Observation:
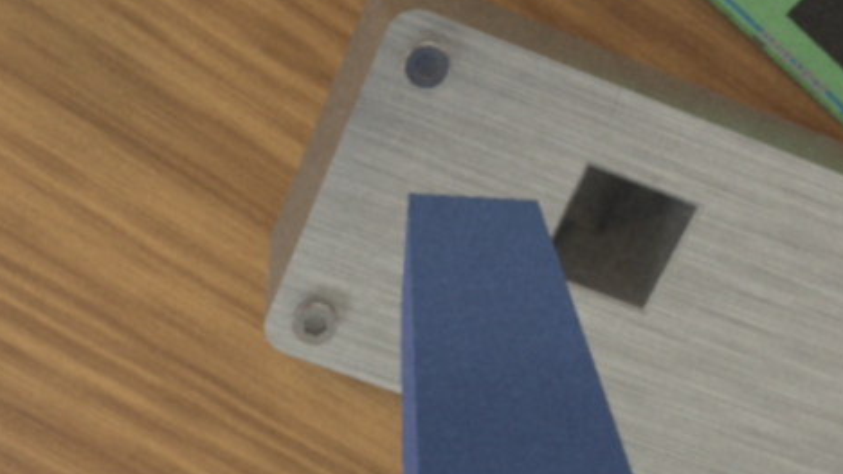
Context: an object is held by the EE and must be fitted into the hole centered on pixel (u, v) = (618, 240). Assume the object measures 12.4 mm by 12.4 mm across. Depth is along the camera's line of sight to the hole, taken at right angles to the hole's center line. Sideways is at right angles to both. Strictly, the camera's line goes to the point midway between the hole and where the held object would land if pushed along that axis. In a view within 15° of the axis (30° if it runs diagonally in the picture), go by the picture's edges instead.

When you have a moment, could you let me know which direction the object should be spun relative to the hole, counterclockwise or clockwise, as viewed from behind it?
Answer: Clockwise

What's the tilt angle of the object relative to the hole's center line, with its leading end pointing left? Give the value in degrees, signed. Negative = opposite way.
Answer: -3

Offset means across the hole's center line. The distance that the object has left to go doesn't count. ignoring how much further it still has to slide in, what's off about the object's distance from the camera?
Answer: it's too close

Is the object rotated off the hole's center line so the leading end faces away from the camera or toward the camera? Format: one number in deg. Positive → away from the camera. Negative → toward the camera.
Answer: 3
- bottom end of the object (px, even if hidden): (467, 255)
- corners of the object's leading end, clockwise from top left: (412, 196), (532, 202), (520, 312), (405, 305)
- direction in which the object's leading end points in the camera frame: [0.06, -0.33, 0.94]
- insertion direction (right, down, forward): [0.00, -0.36, 0.93]
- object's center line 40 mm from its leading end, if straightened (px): (538, 470)
